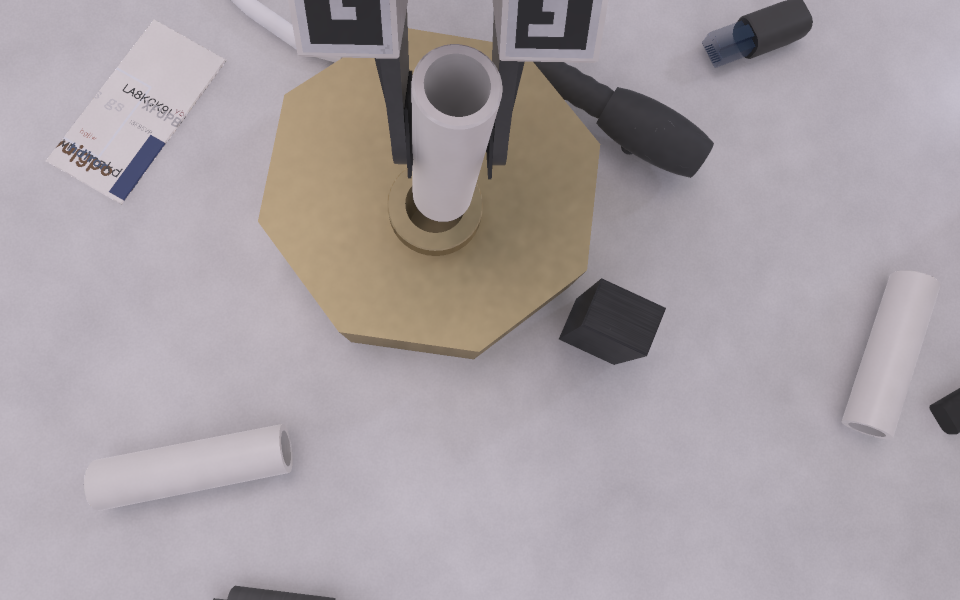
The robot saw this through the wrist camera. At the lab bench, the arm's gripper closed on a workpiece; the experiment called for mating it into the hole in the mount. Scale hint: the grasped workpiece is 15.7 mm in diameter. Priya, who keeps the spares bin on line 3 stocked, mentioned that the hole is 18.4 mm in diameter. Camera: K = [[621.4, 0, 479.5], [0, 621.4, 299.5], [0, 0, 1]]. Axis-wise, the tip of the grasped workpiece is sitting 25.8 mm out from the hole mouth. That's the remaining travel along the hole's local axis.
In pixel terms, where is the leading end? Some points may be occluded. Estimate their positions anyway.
[442, 192]
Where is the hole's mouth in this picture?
[435, 204]
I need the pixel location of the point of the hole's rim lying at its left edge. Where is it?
[405, 203]
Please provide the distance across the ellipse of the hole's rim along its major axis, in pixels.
60
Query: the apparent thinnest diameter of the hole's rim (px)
57
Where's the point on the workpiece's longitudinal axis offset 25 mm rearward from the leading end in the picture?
[447, 157]
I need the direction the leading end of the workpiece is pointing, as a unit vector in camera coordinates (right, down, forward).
[-0.10, 0.15, 0.98]
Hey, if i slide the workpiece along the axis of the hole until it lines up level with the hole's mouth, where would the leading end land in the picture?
[441, 222]
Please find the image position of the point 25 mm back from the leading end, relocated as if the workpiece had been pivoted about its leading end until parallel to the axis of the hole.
[443, 154]
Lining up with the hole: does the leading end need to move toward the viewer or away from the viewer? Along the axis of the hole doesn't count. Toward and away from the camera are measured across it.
Away
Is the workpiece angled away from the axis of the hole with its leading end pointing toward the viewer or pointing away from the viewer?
Away
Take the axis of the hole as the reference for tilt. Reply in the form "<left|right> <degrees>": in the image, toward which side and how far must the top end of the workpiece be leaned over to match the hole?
left 2
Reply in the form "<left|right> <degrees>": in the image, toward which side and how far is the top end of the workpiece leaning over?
right 2
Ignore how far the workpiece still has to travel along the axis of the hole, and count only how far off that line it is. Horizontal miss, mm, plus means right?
2.0 mm
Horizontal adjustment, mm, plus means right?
-2.0 mm
